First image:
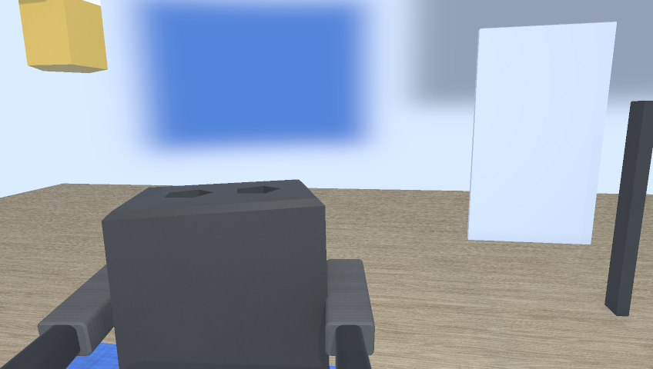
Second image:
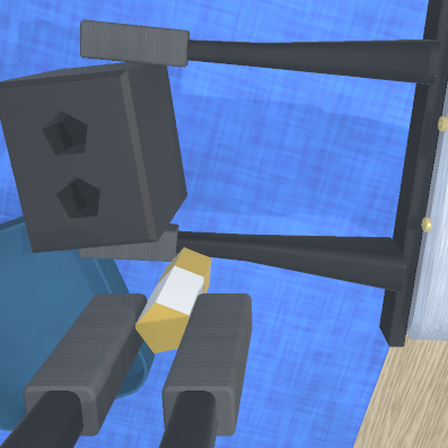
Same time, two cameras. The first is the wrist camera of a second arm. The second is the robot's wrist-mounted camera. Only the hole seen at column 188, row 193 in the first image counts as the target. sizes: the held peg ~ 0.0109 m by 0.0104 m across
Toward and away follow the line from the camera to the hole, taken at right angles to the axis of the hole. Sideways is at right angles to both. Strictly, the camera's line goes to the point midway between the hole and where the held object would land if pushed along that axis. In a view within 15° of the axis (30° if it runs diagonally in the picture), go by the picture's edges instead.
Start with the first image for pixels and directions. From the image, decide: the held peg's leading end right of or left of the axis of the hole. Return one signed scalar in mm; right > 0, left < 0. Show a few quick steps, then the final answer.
Tip at (68, 68), hole at (188, 193)
Gap along the axis ≈ 27.9 mm
Pushed straight in, it lands at (89, 231)
Its miss has a component of 97.6 px left
Scale that way ≈ 4.94 px/mm
Offset = 97.6 / 4.94 = 19.8 mm
So: -19.8

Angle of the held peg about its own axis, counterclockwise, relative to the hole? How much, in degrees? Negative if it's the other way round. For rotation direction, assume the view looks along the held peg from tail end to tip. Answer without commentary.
+7

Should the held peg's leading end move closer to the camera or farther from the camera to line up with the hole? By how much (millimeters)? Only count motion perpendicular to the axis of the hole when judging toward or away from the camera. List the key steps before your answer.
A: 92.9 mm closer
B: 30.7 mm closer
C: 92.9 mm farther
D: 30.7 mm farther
The first image: tip at (68, 68), hole at (188, 193)
The second image: tip at (190, 269), hole at (79, 199)
Let g be the gap along the axis, d the offset away from the first image's camera, and s the offset to the right in the first image
s ≈ -19.7 mm
In the first image it looks 22.2 mm out along the axis: 0.99 g + 0.16 d + 0.01 s = 22.2
In the second image it looks -7.6 mm out along the axis: 0.46 g + 0.84 d - 0.28 s = -7.6
Solving: g = 27.6 mm, d = -30.7 mm
So: D

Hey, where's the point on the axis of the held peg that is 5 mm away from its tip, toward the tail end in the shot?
(64, 37)

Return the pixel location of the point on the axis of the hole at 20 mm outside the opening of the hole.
(181, 118)

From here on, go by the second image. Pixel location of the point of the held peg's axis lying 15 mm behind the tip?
(177, 299)

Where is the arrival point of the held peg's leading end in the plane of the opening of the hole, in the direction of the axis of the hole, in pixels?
(209, 227)
